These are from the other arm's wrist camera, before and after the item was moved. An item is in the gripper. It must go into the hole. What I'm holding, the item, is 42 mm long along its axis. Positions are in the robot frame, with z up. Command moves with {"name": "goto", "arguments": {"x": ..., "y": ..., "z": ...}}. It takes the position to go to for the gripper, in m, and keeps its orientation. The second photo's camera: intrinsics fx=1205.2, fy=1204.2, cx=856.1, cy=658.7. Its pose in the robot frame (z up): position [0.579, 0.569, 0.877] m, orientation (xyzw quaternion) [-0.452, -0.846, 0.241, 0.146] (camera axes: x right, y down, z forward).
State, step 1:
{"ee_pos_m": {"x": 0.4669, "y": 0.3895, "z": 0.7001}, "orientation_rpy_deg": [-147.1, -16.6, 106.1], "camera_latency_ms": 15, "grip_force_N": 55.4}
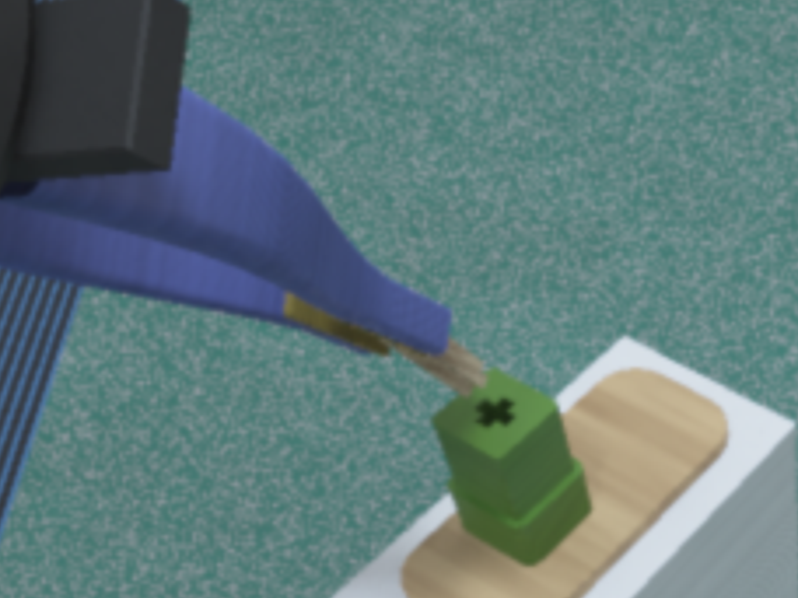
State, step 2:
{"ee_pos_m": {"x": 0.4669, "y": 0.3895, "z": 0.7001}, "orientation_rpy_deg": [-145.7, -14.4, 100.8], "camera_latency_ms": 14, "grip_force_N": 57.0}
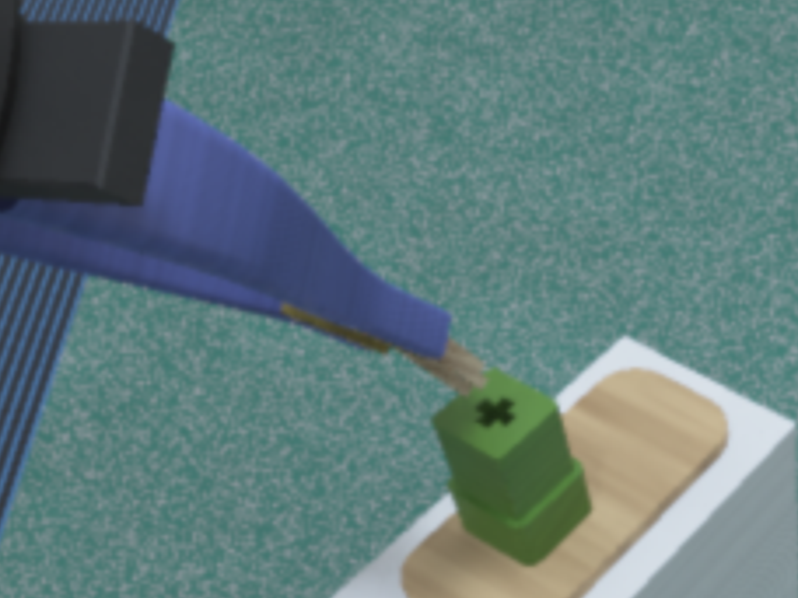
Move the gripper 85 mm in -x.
{"name": "goto", "arguments": {"x": 0.3819, "y": 0.3895, "z": 0.7001}}

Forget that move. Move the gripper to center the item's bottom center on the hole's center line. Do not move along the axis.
{"name": "goto", "arguments": {"x": 0.4663, "y": 0.3934, "z": 0.7001}}
